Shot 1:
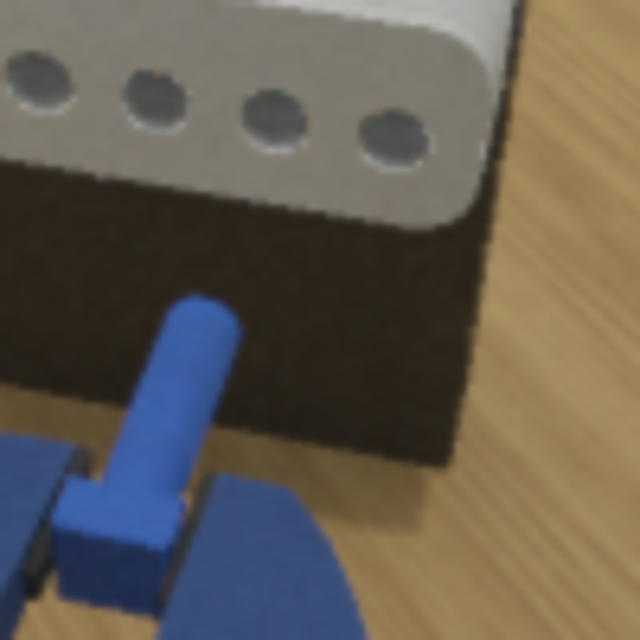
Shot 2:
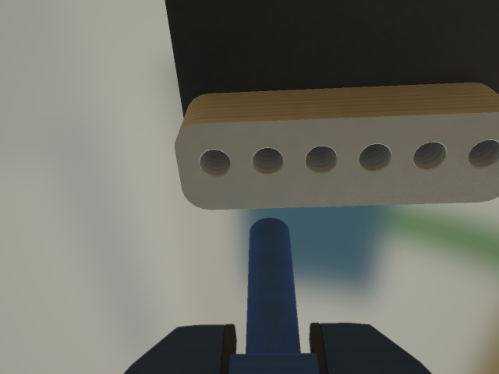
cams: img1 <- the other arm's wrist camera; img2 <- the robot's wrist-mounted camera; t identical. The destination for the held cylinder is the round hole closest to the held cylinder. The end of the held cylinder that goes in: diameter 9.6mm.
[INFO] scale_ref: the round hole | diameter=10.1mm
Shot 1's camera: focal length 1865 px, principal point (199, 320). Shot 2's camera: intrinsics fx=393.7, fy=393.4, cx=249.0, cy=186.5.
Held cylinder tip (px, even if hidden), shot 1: (206, 321)
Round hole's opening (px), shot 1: (272, 121)
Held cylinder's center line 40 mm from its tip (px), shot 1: (119, 547)
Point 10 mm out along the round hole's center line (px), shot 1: (257, 162)
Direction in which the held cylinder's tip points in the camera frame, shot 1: [0.25, -0.64, 0.73]
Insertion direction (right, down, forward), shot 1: [0.25, -0.64, 0.73]
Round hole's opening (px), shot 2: (267, 161)
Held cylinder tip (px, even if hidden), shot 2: (269, 229)
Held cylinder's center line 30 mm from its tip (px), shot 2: (272, 340)
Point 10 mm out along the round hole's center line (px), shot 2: (268, 178)
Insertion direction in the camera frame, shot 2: [0.02, -0.57, 0.82]
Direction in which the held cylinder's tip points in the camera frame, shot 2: [0.02, -0.57, 0.82]
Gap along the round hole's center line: 39 mm
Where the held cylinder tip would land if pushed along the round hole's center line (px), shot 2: (266, 149)
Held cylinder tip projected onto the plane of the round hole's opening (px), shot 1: (272, 147)
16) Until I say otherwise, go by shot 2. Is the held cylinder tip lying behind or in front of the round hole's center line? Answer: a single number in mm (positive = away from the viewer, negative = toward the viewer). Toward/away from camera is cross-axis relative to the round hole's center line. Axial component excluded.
-5
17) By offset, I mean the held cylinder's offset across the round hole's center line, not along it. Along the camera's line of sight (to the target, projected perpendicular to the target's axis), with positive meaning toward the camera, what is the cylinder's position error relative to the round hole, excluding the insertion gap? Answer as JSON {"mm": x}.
{"mm": 5}
